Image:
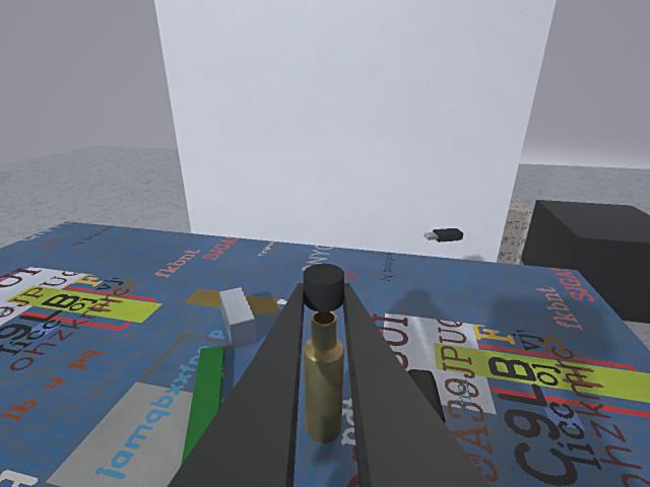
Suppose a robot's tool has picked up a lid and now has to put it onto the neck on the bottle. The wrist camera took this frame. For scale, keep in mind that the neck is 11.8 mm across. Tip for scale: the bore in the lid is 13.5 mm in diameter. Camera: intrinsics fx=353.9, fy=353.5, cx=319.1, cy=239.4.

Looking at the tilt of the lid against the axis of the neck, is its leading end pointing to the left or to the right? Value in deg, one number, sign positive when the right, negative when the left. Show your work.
Leading end at (323, 300)
10 mm back along its center line: (323, 281)
If it were straight, that would be at (323, 281)
The difference has a component of 0.2 px to the left
At about 2.28 px/mm, that's 0.2 / 2.28 = 0.1 mm
Its top leans asin(0.1 / 10) = 1° that way, so its leading end points to the right
So: 1
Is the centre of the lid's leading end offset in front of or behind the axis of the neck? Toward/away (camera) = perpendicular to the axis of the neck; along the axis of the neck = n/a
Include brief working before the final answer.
Leading end at (323, 300), neck at (324, 317)
Gap along the axis ≈ 7.4 mm
Pushed straight on, it lands at (323, 314)
Its miss has a component of 3.3 px away from the viewer
Scale that way ≈ 1.32 px/mm
Offset = 3.3 / 1.32 = 2.5 mm
So: behind
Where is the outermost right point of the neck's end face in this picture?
(337, 317)
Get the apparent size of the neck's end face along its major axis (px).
26 px
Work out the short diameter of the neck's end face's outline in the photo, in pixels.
16 px
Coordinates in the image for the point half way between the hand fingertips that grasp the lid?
(323, 292)
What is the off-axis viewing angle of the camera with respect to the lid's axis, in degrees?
55°
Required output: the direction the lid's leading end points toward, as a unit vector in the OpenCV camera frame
[0.01, 0.90, 0.43]
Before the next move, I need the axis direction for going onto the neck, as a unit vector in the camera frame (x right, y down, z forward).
[0.00, 0.91, 0.41]
